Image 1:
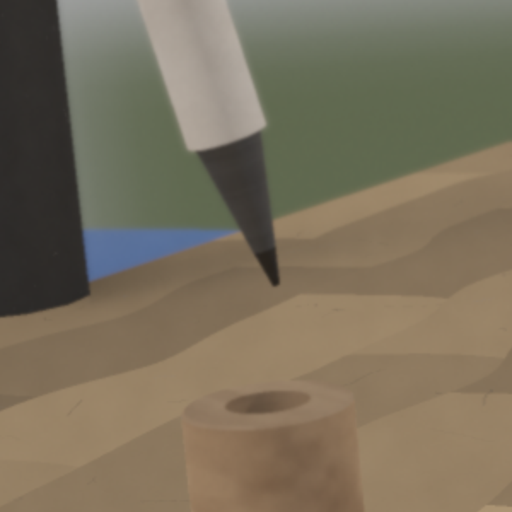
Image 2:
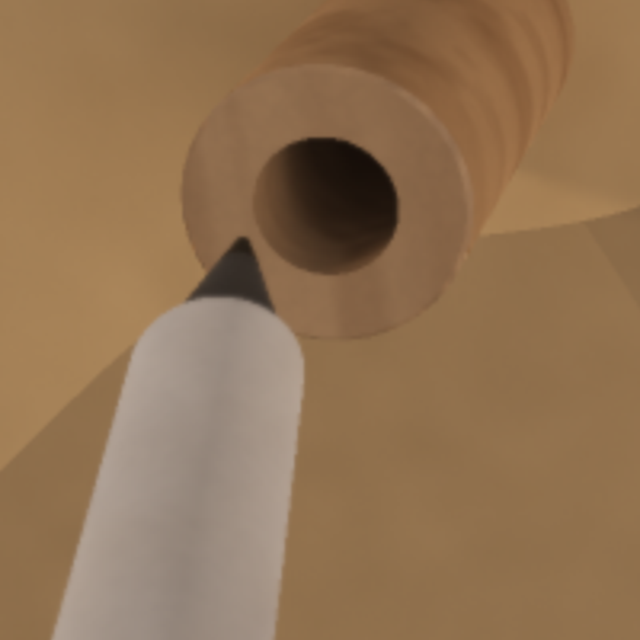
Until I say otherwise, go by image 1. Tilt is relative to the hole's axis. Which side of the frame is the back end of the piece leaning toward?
Left
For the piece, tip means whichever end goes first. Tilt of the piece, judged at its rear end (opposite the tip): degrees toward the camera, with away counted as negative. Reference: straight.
4°
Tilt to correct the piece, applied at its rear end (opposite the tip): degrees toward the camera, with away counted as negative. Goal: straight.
-4°
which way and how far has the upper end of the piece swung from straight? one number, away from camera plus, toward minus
-4°
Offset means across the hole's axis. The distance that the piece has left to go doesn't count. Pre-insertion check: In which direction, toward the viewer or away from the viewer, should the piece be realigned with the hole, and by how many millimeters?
Away from the viewer, 1.9 mm
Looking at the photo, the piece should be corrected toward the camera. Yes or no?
No
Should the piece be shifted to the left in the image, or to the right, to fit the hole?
It should be shifted to the left.
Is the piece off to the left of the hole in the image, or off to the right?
It's off to the right.
